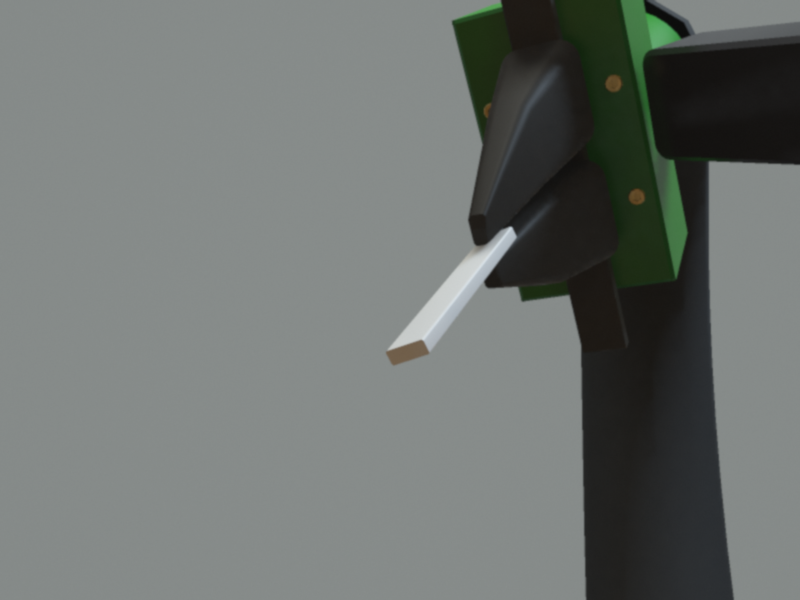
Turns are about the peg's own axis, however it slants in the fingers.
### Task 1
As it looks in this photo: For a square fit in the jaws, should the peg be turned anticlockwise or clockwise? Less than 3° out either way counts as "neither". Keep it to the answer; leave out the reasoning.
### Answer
Clockwise
